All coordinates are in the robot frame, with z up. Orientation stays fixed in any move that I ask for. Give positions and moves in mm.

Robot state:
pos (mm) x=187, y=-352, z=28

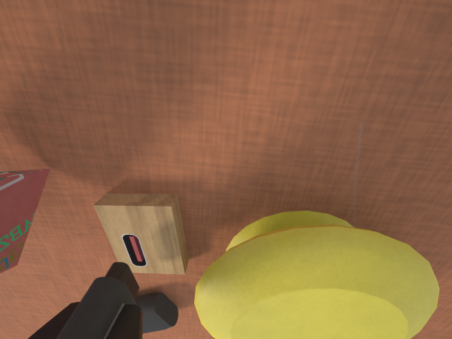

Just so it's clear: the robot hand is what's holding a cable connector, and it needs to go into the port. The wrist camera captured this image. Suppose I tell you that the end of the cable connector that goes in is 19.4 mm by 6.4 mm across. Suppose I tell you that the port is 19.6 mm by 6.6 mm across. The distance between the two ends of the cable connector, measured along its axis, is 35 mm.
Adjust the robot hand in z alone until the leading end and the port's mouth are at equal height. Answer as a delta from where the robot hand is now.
x=0, y=0, z=-9
